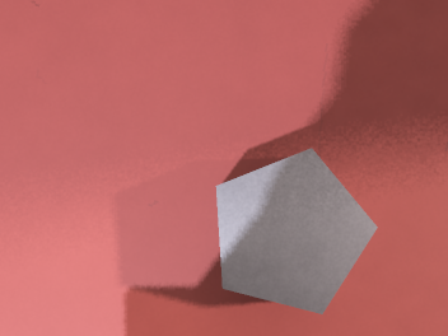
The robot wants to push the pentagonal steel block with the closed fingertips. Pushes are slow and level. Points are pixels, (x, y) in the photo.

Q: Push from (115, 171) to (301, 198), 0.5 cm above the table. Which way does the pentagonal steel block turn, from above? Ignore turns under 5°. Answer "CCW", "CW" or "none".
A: CW
